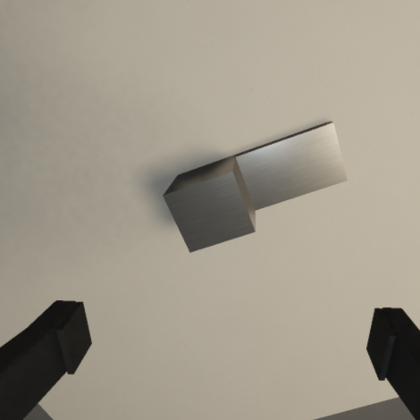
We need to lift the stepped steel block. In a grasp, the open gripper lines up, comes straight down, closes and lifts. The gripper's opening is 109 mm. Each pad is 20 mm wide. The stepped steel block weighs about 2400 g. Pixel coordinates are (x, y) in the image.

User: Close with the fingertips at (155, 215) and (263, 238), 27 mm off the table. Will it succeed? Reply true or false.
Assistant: false
